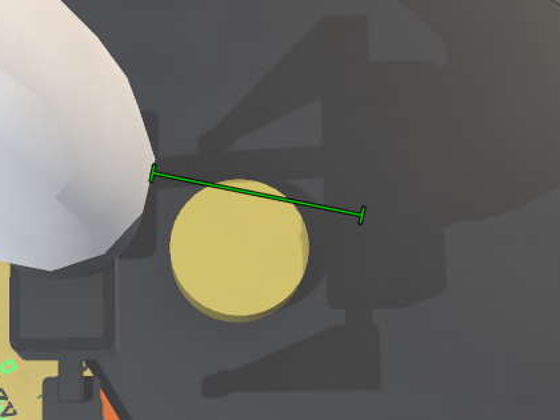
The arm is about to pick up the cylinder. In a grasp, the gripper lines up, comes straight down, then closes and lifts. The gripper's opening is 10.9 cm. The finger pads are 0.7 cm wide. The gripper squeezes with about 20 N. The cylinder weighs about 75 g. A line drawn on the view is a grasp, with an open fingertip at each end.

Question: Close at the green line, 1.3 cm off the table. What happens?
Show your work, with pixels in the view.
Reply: Open fingertips: (152, 173) and (362, 215)
Way in: clear.
The fingers overlap it by 0.9 cm from their tips.
They meet a corner or a slope.
That's too steep for friction to hold.
Answer: It slips out as the fingers close.
